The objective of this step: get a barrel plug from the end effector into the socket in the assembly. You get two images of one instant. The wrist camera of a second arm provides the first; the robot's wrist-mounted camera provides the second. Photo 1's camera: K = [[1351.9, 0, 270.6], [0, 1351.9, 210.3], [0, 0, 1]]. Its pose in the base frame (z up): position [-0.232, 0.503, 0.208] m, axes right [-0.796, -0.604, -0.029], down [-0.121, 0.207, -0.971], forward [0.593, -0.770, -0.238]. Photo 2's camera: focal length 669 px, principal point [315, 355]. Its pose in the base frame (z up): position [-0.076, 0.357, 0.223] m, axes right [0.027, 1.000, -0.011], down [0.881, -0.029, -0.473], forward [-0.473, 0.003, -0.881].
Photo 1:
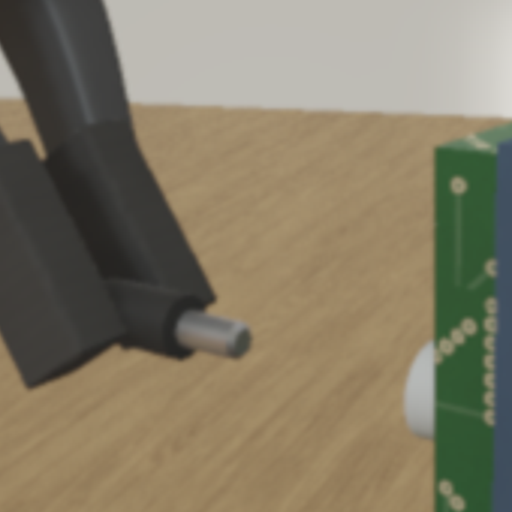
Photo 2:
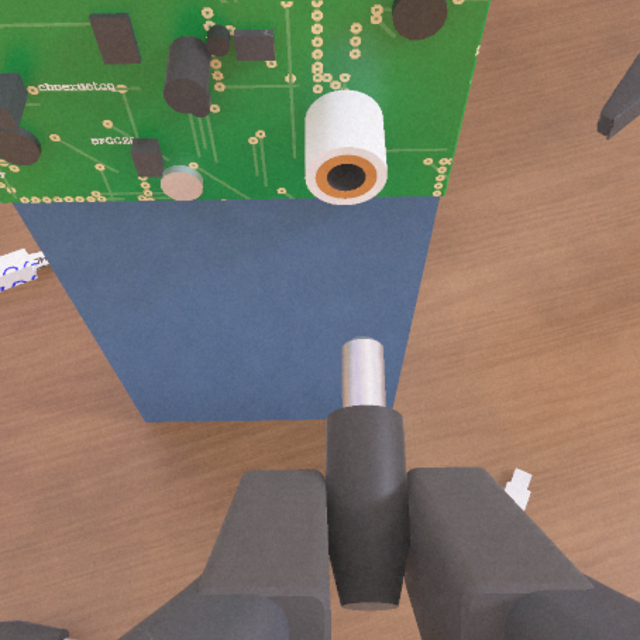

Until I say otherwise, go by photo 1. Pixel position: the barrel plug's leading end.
[243, 342]
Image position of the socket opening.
[431, 388]
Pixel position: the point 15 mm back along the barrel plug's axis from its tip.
[165, 323]
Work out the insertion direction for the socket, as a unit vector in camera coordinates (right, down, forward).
[0.79, 0.12, -0.60]
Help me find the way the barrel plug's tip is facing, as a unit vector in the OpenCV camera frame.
[0.77, 0.13, -0.62]
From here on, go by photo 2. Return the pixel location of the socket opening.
[346, 177]
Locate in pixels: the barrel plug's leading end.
[362, 343]
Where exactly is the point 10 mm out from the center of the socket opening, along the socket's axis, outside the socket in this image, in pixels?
[348, 228]
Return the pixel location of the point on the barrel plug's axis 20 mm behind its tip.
[366, 491]
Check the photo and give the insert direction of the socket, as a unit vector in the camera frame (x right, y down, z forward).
[-0.01, -0.88, 0.47]
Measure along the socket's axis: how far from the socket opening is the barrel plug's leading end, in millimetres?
29.9 mm
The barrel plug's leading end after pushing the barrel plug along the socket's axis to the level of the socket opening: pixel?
[353, 173]
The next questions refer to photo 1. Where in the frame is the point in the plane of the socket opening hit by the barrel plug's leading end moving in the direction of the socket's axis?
[427, 385]
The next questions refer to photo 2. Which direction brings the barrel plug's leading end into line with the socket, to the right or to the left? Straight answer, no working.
Left
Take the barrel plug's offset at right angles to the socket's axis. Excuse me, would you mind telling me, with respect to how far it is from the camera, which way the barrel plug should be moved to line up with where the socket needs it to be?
Farther from the camera
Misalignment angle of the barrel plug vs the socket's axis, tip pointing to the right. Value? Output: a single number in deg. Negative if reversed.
1
